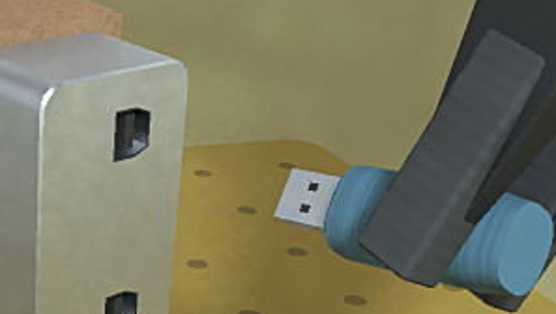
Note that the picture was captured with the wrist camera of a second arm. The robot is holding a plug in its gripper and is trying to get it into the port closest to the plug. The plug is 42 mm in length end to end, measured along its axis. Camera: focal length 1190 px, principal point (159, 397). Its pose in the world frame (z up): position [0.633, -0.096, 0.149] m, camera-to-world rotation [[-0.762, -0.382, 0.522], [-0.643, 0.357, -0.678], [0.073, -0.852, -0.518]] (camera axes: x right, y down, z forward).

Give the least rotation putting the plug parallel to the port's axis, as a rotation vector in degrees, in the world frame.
[-1, -10, 3]
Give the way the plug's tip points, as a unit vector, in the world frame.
[0.97, -0.15, -0.18]
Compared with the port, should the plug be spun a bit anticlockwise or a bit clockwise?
anticlockwise
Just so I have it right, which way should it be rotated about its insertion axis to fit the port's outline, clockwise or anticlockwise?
Anticlockwise
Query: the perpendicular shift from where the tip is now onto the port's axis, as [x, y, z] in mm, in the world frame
[-0.2, -1.7, -1.1]
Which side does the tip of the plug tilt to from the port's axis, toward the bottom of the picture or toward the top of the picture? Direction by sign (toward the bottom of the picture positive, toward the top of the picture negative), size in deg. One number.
8
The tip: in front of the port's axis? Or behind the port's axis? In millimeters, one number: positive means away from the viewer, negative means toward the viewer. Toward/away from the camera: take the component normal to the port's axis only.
-2.0
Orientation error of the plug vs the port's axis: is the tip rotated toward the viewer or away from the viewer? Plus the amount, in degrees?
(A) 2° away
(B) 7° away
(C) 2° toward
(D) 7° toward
B
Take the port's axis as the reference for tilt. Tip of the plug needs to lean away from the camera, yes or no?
No
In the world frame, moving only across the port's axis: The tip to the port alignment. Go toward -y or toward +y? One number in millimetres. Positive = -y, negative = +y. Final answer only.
1.7
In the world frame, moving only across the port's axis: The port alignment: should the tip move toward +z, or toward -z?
-z
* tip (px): (295, 200)
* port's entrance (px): (132, 133)
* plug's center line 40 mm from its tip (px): (514, 247)
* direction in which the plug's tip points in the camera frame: [-0.65, -0.27, 0.71]
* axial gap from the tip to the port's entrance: 39.8 mm
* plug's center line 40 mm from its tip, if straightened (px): (515, 292)
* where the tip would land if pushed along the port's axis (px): (125, 129)
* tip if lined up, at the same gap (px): (301, 204)
